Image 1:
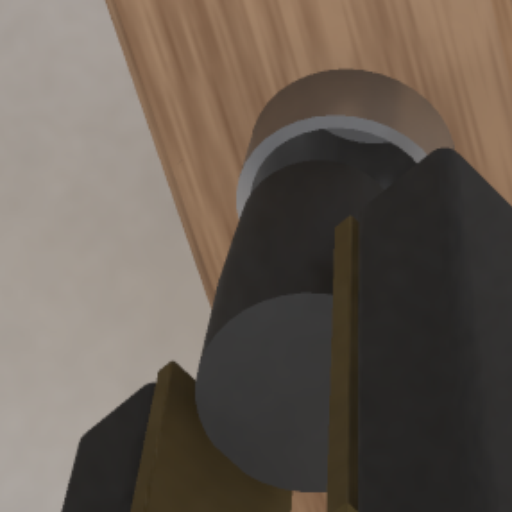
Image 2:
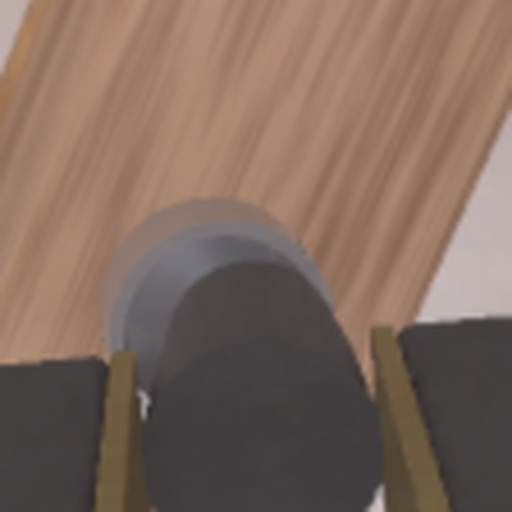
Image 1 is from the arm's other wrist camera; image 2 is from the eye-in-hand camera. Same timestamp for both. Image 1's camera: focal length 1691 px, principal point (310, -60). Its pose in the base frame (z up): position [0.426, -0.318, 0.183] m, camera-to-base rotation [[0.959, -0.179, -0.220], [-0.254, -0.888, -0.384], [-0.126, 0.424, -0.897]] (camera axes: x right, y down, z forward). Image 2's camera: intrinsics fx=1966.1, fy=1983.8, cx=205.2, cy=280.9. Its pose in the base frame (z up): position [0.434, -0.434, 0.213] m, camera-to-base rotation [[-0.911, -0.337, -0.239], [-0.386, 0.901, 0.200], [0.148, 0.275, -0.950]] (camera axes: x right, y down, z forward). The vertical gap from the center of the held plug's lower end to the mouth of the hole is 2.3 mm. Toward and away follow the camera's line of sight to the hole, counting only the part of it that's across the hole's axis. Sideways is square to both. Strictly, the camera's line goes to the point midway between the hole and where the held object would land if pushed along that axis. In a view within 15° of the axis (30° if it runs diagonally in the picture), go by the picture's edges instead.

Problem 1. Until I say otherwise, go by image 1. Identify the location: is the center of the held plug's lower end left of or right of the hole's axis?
Left
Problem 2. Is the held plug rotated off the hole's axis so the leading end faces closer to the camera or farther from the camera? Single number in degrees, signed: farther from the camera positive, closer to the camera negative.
6.6
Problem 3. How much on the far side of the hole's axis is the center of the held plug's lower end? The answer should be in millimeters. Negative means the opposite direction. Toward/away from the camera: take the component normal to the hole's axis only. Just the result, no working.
1.4
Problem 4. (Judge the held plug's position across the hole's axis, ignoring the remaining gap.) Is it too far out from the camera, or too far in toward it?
Too far out from the camera, 1.4 mm.
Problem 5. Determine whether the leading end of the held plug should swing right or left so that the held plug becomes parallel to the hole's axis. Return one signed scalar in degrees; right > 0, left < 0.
4.6
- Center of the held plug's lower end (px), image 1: (319, 232)
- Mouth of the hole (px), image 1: (343, 208)
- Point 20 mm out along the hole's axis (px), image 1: (315, 353)
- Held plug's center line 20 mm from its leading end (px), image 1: (313, 362)
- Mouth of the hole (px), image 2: (222, 333)
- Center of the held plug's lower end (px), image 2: (252, 343)
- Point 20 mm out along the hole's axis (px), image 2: (265, 414)
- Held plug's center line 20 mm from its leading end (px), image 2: (261, 433)
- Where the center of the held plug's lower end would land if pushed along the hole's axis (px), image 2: (247, 334)
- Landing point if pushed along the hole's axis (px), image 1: (322, 217)
